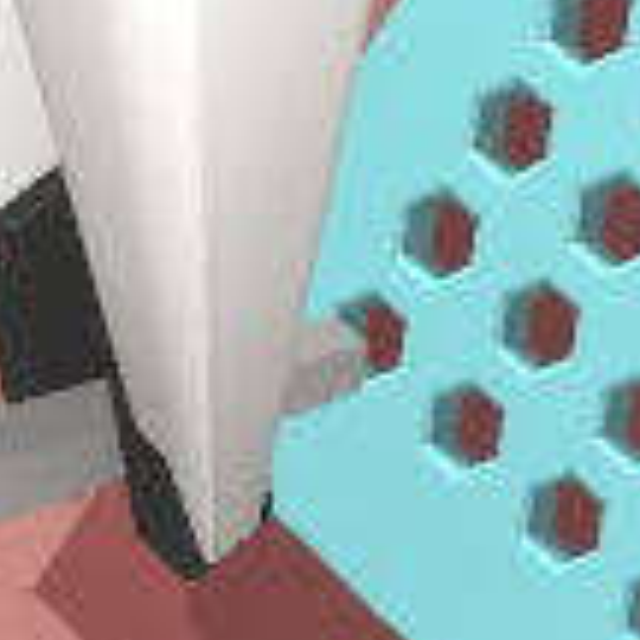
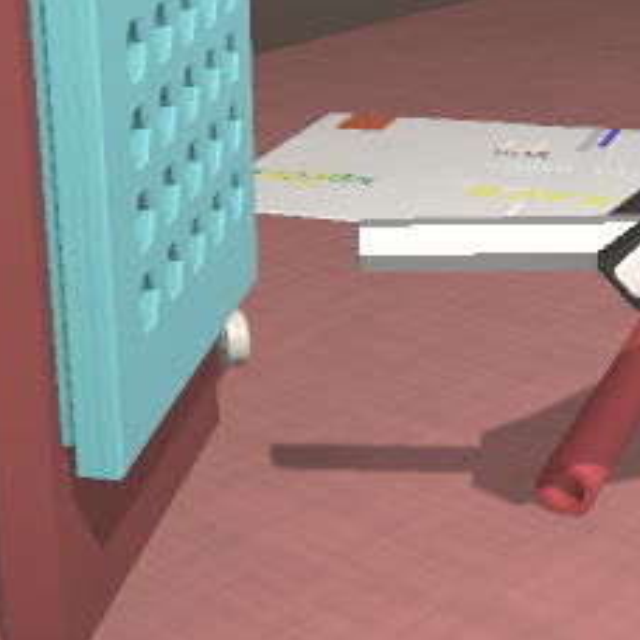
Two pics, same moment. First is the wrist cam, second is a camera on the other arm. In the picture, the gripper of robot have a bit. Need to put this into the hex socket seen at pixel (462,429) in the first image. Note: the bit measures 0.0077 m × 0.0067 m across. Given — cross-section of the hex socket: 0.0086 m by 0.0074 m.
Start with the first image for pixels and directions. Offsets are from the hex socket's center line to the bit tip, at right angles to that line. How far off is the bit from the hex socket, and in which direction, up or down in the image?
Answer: 7 mm up

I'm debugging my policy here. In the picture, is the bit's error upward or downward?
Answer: Upward

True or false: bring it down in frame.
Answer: True

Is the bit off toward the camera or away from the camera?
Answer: toward the camera

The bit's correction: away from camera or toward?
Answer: Away from the camera.

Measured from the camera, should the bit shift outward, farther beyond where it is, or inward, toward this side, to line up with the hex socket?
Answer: Outward

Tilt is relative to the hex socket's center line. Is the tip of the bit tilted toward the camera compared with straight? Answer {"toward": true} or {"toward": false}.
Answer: {"toward": false}

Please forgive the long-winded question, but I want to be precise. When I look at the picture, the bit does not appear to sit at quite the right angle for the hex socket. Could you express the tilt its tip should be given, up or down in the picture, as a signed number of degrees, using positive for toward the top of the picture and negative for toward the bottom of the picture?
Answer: -6°
